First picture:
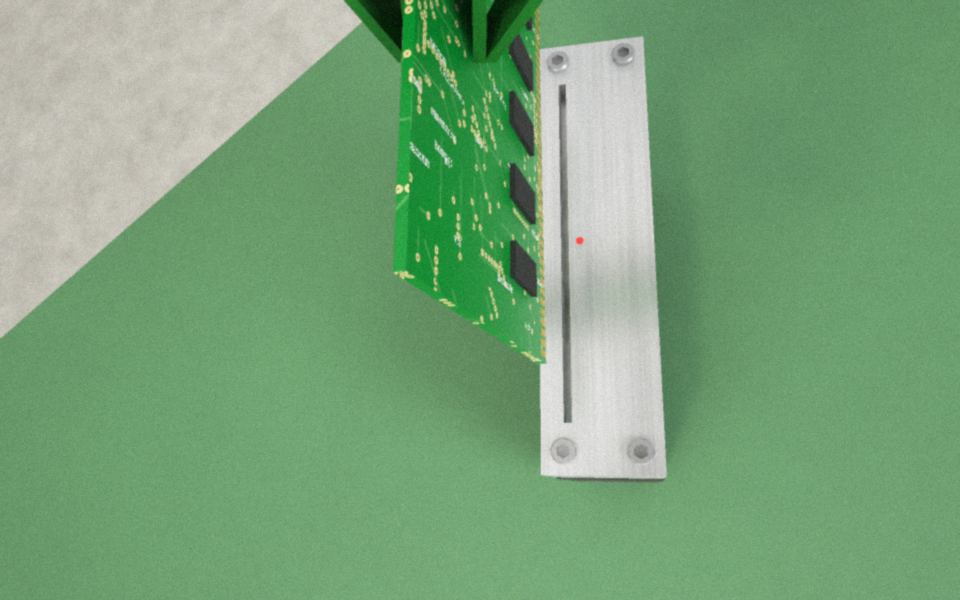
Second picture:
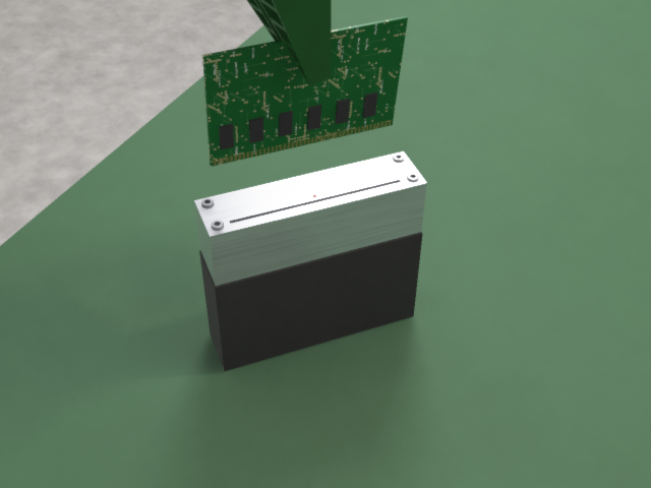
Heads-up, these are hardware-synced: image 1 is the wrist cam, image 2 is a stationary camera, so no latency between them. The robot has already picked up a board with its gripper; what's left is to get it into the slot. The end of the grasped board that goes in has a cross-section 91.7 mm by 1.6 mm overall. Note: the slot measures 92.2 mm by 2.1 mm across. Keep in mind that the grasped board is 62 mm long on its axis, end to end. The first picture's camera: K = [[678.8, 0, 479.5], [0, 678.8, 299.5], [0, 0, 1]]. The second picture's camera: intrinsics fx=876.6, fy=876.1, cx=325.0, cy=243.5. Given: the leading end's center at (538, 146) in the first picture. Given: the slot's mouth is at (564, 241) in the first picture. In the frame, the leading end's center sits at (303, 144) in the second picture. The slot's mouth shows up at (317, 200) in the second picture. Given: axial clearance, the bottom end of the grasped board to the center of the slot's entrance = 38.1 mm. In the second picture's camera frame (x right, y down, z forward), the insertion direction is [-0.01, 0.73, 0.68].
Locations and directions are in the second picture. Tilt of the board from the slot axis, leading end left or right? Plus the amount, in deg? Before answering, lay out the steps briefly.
Leading end at (303, 144)
30 mm back along its center line: (305, 94)
If it were straight, that would be at (302, 90)
The difference has a component of 3.0 px right
At about 2.23 px/mm, that's 3.0 / 2.23 = 1.3 mm
Its rear end leans asin(1.3 / 30) = 2° that way, so its leading end points left
=> Left, 2°

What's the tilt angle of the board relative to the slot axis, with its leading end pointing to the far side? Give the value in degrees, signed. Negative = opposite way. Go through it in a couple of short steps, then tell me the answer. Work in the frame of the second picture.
If it were straight, the board would be seen about 54° from end-on
It's seen about 48° from end-on
Its rear end leans 54 - 48 = 6° to the near side, so its leading end points to the far side
=> 6

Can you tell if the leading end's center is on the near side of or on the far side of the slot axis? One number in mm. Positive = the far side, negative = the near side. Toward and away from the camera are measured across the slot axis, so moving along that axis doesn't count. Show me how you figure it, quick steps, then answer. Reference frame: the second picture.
The second picture: leading end at (303, 144), slot at (317, 200)
The first picture: leading end at (538, 146), slot at (564, 241)
Let g be the gap along the axis, d the offset away from the second picture's camera, and s the offset to the right in the second picture
s ≈ -6.5 mm
In the second picture it looks 26.7 mm out along the axis: 0.77 g + 0.64 d + 0.01 s = 26.7
In the first picture it looks 20.6 mm out along the axis: 0.36 g - 0.54 d - 0.76 s = 20.6
Solving: g = 37.9 mm, d = -3.7 mm
=> -3.7

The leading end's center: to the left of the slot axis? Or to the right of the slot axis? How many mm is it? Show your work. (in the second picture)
Leading end at (303, 144), slot at (317, 200)
Gap along the axis ≈ 38.1 mm
Pushed straight in, it lands at (304, 205)
Its miss has a component of 12.9 px left
Scale that way ≈ 1.98 px/mm
Offset = 12.9 / 1.98 = 6.5 mm
=> Left, 6.5 mm

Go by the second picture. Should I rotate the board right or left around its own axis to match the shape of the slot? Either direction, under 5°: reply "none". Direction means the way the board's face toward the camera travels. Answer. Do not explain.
none

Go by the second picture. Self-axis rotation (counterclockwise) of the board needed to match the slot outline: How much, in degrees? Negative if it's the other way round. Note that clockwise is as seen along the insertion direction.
-1
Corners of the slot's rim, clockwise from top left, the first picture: (558, 90), (566, 89), (572, 415), (563, 415)
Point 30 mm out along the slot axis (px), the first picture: (550, 194)
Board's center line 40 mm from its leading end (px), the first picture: (471, 29)
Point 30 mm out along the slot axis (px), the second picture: (317, 153)
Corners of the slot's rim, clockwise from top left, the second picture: (232, 220), (396, 180), (397, 182), (233, 222)
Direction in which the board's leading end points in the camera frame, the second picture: [-0.05, 0.66, 0.75]
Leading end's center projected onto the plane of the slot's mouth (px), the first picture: (559, 215)
